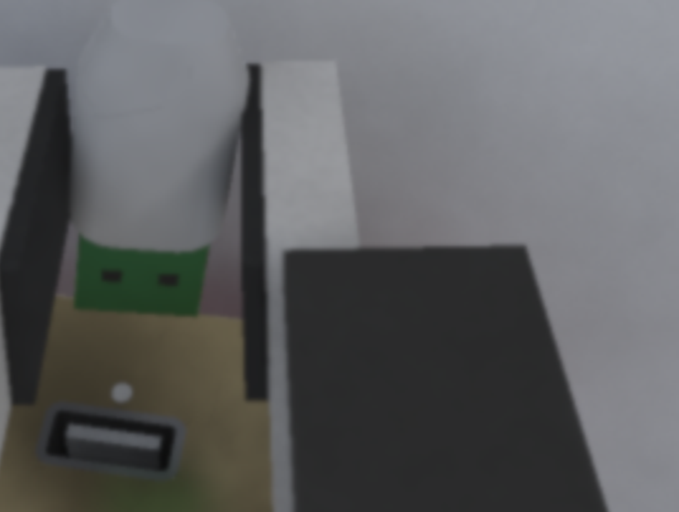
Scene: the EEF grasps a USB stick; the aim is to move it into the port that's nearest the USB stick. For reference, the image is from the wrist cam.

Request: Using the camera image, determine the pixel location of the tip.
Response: (136, 296)
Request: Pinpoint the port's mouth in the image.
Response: (111, 440)
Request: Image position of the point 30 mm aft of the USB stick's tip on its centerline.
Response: (163, 74)
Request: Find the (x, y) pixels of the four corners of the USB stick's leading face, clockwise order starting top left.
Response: (76, 273), (198, 281), (198, 319), (72, 311)
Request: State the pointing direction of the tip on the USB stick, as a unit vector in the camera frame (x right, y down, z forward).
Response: [-0.11, 0.74, 0.66]
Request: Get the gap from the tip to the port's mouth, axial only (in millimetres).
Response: 17.2 mm
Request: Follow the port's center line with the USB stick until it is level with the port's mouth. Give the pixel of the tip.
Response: (144, 392)
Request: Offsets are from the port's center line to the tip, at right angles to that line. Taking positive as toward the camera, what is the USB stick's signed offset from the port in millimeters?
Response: -5.2 mm
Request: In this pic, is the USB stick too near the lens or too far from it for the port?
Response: Too far
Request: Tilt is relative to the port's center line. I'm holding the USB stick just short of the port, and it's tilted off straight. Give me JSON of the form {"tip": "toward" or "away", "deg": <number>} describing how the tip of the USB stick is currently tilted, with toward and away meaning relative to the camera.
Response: {"tip": "toward", "deg": 1.6}
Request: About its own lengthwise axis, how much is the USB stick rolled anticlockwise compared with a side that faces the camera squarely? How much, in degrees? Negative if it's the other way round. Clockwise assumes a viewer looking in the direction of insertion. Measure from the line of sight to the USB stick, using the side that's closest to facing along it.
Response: +3.3
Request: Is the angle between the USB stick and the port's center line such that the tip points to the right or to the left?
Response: left
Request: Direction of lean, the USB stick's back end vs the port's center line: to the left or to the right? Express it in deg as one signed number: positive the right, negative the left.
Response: +7.0
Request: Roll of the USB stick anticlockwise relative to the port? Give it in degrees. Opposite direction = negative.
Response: +9.2
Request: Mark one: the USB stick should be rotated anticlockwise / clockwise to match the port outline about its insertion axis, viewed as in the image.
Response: clockwise
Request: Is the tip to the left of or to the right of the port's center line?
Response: right
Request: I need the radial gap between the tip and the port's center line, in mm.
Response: 6.4 mm
